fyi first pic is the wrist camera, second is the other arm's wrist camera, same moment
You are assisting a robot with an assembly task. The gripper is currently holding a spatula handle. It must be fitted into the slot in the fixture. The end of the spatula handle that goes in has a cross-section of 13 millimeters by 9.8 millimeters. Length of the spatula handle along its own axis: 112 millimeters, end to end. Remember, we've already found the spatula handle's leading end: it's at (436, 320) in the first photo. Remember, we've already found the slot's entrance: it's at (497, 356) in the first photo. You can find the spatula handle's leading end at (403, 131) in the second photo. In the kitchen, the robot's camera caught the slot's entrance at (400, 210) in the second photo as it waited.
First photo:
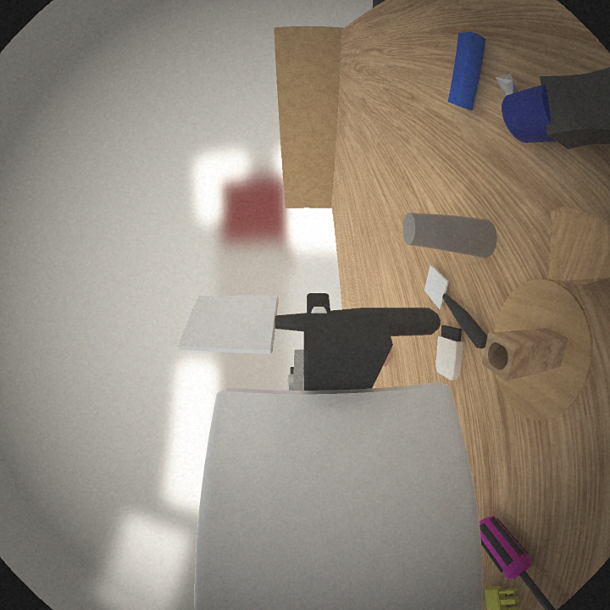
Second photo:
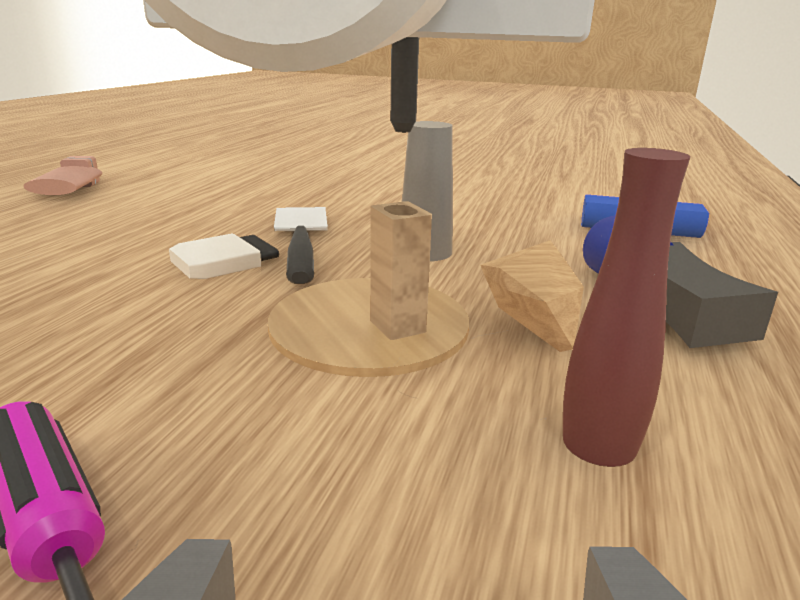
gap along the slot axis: 24.3 mm
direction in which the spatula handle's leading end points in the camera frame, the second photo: [-0.02, 0.91, 0.42]
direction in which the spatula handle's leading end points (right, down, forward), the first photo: [1.00, 0.00, -0.01]
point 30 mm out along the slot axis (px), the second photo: (402, 125)
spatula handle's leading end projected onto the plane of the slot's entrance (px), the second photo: (401, 193)
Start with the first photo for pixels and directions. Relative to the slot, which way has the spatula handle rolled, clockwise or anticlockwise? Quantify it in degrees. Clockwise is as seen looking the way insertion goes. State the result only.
32° clockwise
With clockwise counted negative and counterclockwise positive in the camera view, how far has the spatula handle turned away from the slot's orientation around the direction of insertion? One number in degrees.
-32°
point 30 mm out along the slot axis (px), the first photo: (444, 362)
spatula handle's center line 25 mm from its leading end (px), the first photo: (386, 321)
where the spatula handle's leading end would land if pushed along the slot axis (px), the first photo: (476, 319)
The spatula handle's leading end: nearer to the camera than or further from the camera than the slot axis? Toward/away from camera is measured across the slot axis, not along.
further
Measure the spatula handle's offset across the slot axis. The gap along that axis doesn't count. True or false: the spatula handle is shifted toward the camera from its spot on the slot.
False
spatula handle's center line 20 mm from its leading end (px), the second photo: (404, 75)
